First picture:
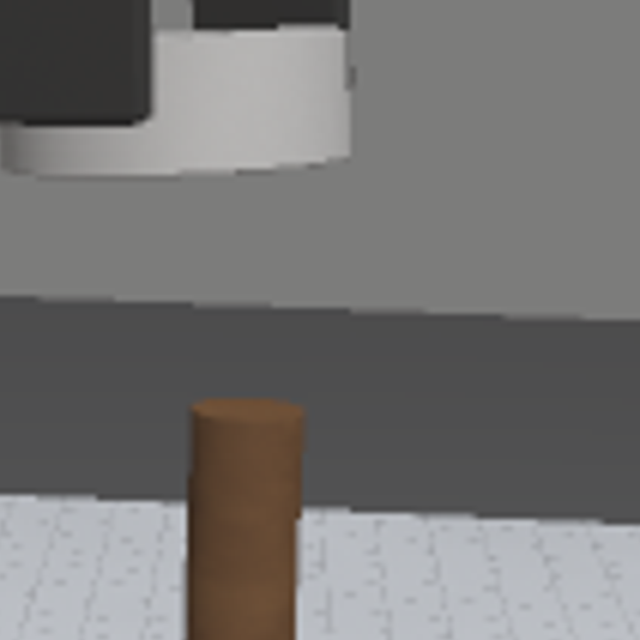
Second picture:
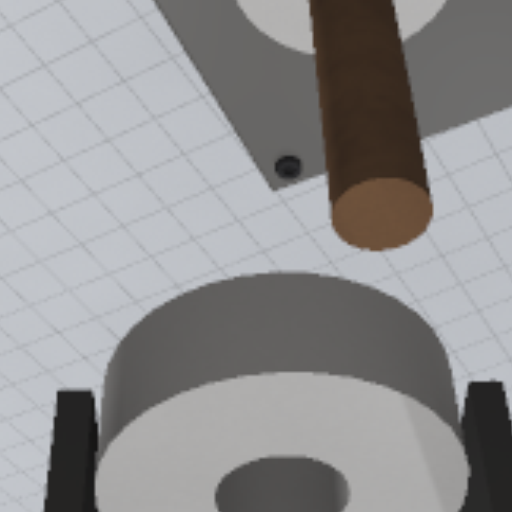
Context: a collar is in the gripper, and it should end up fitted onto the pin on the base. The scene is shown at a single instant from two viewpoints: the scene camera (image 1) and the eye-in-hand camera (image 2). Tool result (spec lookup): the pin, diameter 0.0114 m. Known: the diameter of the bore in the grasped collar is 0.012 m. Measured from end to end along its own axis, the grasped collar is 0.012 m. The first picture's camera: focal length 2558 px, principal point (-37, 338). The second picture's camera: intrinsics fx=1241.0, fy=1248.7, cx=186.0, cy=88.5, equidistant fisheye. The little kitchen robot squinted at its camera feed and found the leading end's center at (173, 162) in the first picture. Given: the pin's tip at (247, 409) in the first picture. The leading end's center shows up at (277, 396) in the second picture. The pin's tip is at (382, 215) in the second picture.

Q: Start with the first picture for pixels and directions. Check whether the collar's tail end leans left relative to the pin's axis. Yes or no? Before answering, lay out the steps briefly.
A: Leading end at (173, 162)
10 mm back along its center line: (170, 57)
If it were straight, that would be at (177, 57)
The difference has a component of 7.0 px left
At about 10.61 px/mm, that's 7.0 / 10.61 = 0.7 mm
Its tail end leans asin(0.7 / 10) = 4° that way, so its leading end points right
So: yes
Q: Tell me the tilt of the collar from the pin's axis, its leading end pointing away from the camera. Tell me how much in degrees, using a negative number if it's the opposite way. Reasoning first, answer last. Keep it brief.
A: If it were straight, the collar would be seen about 83° from end-on
It's seen about 86° from end-on
Its tail end leans 86 - 83 = 3° away from the camera, so its leading end points towards the camera
So: -3
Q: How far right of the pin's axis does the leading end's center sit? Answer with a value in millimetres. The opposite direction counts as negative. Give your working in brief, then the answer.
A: Leading end at (173, 162), pin at (247, 409)
Gap along the axis ≈ 25.9 mm
Pushed straight on, it lands at (164, 427)
Its miss has a component of 82.2 px left
Scale that way ≈ 10.17 px/mm
Offset = 82.2 / 10.17 = 8.1 mm
So: -8.1
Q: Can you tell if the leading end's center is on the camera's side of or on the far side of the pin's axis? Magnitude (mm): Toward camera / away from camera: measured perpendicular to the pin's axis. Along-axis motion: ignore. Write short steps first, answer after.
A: The first picture: leading end at (173, 162), pin at (247, 409)
The second picture: leading end at (277, 396), pin at (382, 215)
Let g be the gap along the axis, d the offset away from the first picture's camera, and s the offset to the right in the first picture
s ≈ -8.1 mm
In the first picture it looks 23.2 mm out along the axis: 0.98 g + 0.21 d = 23.2
In the second picture it looks -12.1 mm across the axis (right is positive): 0.93 d + 0.36 s = -12.1
Solving: g = 25.8 mm, d = -9.9 mm
So: camera's side, 9.9 mm
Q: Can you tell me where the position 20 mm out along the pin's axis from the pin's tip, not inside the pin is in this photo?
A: (255, 212)
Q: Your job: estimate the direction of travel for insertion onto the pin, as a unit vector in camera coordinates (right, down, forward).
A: [-0.02, 0.98, 0.19]
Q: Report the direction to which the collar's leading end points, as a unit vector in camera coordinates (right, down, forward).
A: [0.04, 0.99, 0.14]
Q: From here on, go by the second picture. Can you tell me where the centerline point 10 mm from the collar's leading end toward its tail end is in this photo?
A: (281, 480)
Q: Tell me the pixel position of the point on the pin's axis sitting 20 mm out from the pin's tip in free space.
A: (401, 357)
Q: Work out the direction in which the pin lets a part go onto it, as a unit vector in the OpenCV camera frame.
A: [0.02, -0.63, 0.77]
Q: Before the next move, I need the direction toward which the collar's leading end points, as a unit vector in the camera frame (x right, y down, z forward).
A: [0.02, -0.57, 0.82]
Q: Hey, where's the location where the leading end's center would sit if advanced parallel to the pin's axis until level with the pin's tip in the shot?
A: (269, 205)
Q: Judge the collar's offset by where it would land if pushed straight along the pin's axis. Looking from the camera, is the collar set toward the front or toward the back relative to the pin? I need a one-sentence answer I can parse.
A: It is set toward the front.
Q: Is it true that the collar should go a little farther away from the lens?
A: Yes
